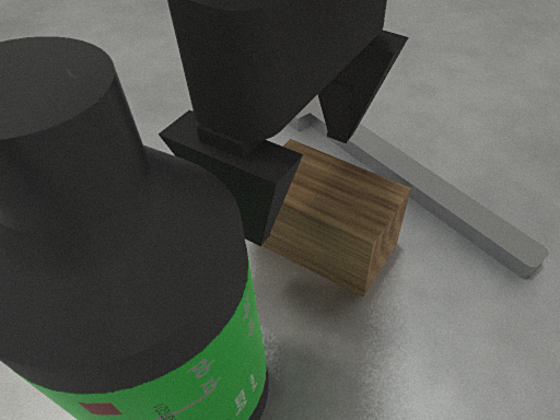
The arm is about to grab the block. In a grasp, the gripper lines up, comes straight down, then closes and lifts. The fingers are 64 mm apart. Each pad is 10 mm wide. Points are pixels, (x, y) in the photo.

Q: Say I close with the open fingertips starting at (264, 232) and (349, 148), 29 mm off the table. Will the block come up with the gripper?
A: Yes
